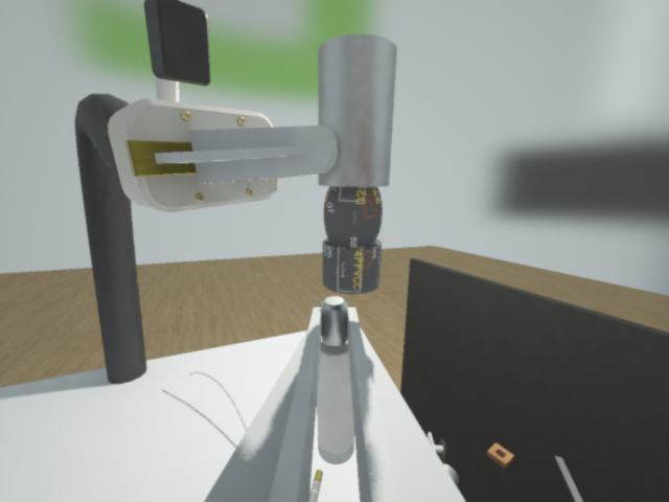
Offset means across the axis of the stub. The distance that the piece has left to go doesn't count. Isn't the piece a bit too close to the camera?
Yes

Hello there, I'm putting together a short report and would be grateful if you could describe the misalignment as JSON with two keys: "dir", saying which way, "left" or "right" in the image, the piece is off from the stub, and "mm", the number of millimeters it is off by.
{"dir": "right", "mm": 7}

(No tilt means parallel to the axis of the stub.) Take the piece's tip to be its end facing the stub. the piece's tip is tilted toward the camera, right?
yes

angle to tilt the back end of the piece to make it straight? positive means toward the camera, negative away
+2°

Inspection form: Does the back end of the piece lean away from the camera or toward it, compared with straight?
The back end leans 2° away from the camera.
